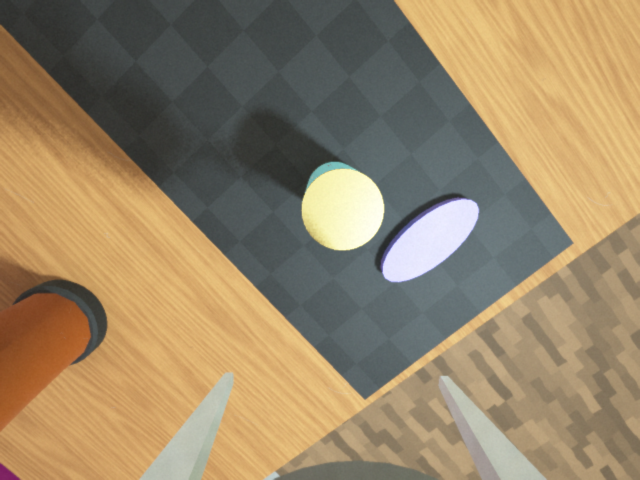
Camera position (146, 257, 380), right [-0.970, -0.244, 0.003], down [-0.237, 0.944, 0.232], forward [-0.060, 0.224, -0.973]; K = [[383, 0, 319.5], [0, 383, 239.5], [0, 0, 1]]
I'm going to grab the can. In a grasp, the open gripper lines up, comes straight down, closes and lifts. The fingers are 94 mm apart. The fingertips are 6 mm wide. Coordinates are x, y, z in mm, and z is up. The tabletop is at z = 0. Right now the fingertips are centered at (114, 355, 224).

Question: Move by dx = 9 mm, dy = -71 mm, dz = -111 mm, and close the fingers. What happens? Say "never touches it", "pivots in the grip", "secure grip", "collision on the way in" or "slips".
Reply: secure grip

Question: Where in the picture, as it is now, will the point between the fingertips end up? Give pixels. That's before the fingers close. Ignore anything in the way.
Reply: (342, 195)

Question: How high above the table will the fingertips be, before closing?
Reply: 113 mm
